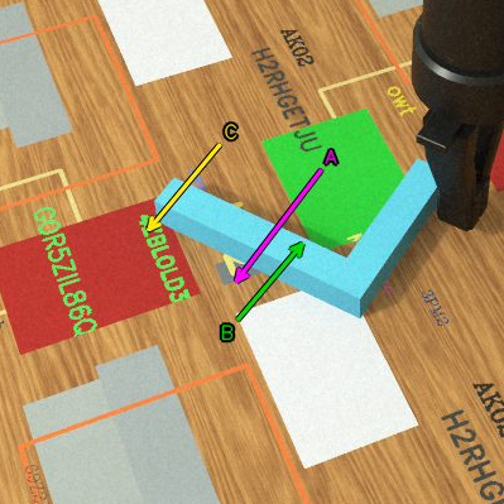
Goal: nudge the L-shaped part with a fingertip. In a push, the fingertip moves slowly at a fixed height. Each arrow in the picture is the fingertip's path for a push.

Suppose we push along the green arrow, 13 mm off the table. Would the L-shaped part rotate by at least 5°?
No
